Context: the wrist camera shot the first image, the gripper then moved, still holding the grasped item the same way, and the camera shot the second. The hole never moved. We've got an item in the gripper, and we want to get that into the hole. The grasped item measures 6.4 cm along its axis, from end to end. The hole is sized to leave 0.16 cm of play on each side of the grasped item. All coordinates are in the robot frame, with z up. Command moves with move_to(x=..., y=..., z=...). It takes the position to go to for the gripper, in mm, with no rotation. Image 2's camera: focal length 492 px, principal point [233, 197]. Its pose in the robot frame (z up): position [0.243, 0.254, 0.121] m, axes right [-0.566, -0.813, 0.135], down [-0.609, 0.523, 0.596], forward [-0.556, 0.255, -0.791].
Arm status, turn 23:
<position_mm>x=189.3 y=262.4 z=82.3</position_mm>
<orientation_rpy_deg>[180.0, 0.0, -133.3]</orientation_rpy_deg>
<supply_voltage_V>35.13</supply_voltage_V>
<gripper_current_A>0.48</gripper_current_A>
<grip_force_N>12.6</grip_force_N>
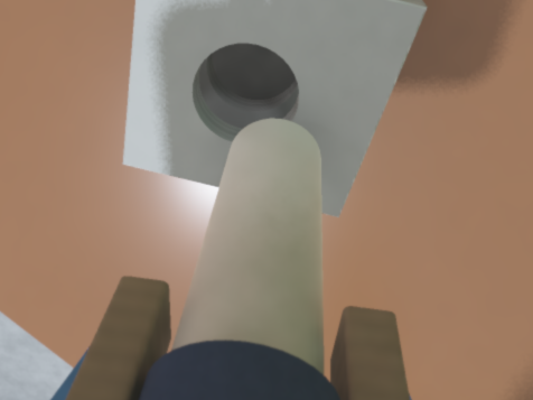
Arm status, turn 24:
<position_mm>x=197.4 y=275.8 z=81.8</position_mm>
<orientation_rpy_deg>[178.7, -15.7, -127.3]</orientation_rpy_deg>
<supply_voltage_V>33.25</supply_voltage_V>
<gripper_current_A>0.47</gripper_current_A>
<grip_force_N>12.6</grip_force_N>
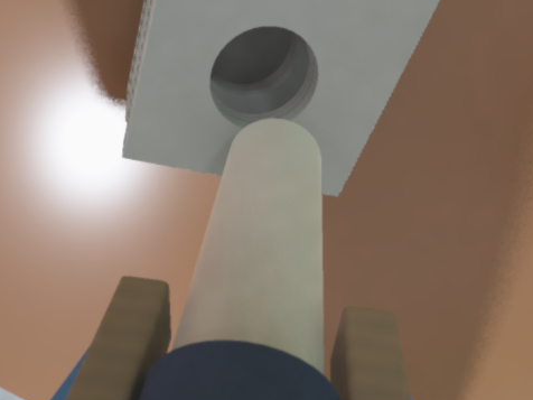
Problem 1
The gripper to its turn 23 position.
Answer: move_to(x=189.3, y=262.4, z=82.3)

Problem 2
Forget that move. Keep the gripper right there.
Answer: move_to(x=197.4, y=275.8, z=81.8)
